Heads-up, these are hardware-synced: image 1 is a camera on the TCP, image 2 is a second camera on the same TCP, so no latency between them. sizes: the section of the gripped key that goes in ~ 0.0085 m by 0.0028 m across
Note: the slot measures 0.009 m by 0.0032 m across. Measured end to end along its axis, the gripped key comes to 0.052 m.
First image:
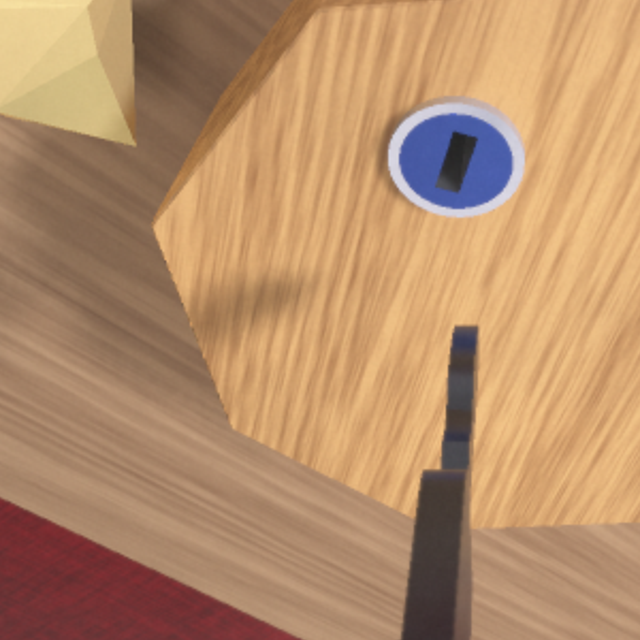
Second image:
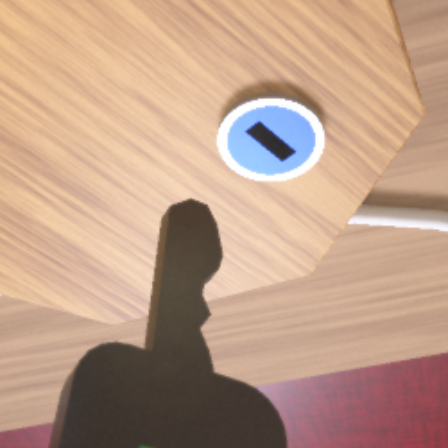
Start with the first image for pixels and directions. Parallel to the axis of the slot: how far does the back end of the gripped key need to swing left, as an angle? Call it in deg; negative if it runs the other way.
0

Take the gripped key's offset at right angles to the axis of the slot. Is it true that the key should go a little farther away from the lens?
No

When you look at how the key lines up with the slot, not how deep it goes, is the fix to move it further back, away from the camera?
No

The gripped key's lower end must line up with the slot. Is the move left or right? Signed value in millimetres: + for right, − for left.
-3.4

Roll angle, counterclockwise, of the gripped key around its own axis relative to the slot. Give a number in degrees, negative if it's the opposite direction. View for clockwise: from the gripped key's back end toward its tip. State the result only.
+17

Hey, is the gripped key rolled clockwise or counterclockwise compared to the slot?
counterclockwise

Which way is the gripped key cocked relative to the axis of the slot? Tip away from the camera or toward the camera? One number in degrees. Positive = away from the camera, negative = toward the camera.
0

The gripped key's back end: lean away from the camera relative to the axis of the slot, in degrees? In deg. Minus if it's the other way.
0
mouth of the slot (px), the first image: (456, 162)
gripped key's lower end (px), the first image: (467, 333)
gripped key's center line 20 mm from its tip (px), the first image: (455, 473)
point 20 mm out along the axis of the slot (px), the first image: (443, 263)
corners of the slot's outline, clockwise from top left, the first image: (453, 130), (478, 137), (458, 193), (434, 186)
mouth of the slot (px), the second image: (271, 141)
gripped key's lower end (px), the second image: (194, 207)
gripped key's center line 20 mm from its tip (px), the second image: (185, 325)
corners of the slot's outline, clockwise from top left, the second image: (244, 131), (259, 120), (296, 151), (282, 162)
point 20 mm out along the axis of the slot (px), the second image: (273, 231)
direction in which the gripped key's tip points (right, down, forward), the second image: [0.01, -0.59, 0.81]
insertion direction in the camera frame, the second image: [0.01, -0.59, 0.81]
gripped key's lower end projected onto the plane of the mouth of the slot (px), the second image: (201, 124)
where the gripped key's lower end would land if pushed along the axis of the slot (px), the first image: (475, 233)

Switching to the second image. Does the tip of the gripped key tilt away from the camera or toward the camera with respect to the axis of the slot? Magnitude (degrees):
0°

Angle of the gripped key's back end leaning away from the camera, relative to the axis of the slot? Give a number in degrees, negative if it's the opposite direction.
0
